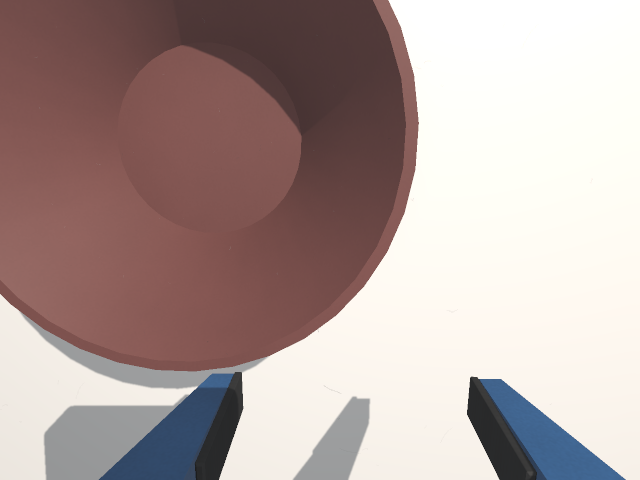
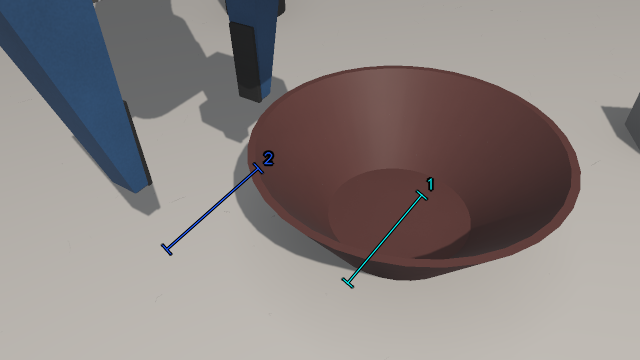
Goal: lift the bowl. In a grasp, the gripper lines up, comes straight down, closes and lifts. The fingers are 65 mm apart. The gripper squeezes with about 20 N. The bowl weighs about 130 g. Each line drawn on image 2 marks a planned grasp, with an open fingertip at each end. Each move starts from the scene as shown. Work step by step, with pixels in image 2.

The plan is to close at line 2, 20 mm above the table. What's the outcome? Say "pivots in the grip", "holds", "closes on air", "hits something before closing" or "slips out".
Open fingertips: [166, 249] and [258, 168]
Way in: a finger hits the bowl at [258, 122].
Answer: hits something before closing

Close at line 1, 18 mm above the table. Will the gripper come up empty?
Open fingertips: [347, 283] and [421, 195]
Way in: a finger hits the bowl at [331, 237].
Answer: Yes
